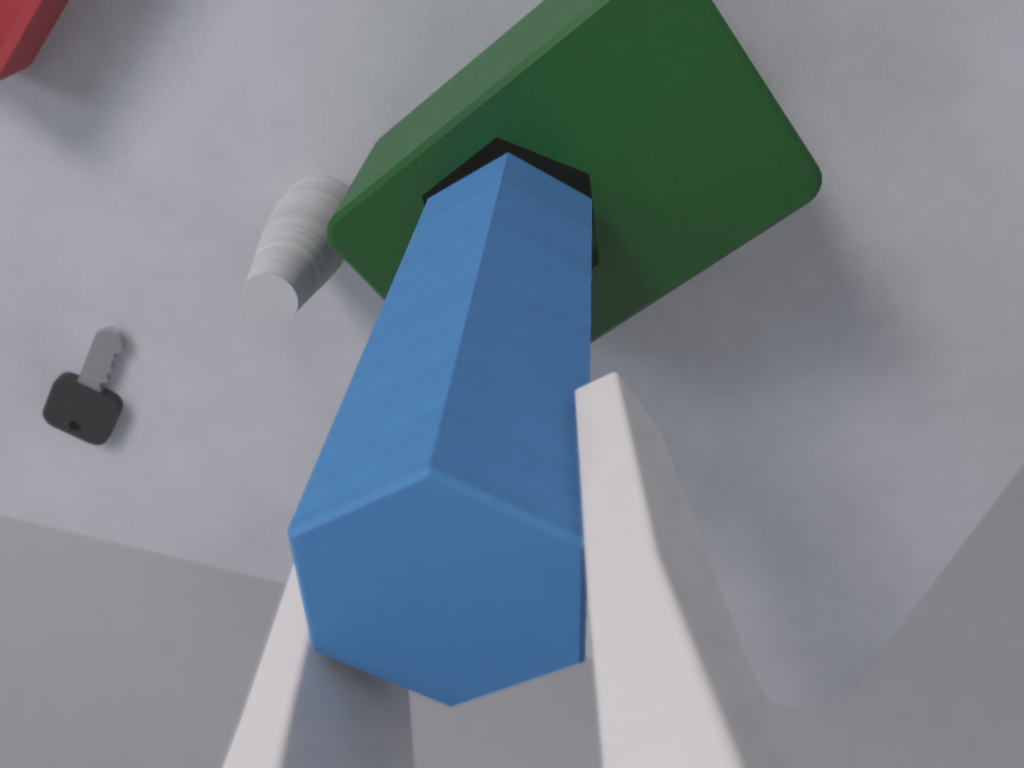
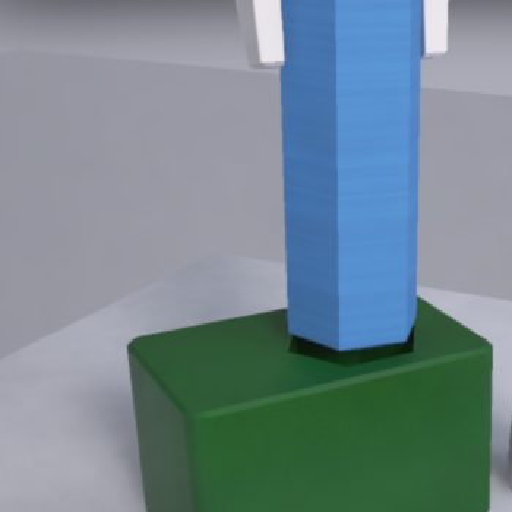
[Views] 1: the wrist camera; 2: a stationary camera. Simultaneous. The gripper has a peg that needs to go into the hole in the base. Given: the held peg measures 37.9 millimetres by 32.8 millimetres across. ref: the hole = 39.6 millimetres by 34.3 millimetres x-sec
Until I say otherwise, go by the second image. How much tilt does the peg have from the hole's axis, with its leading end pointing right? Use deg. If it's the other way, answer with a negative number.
-1
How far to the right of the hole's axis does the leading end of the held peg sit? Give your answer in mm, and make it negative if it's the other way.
0
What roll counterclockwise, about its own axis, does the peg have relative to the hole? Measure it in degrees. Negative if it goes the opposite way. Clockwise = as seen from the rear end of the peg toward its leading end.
-7
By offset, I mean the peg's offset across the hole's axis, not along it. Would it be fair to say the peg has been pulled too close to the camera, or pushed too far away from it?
pushed
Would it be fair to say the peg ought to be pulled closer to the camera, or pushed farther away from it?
pulled
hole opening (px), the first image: [512, 230]
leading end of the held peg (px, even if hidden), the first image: [511, 241]
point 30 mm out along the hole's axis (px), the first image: [502, 296]
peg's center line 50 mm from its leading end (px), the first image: [486, 369]
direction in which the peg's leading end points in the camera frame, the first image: [0.08, -0.54, 0.84]
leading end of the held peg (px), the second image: [353, 326]
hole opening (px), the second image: [353, 337]
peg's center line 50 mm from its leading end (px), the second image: [352, 150]
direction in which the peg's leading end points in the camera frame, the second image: [-0.03, 0.92, 0.40]
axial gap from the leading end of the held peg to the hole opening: 3 mm
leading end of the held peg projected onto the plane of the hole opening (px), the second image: [354, 336]
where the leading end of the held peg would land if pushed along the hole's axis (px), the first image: [511, 235]
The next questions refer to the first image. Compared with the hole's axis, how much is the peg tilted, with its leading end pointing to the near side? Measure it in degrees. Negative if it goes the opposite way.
+1
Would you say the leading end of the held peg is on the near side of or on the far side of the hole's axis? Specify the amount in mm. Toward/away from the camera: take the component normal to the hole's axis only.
far side, 1 mm
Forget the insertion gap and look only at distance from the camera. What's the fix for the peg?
Move it toward the camera.
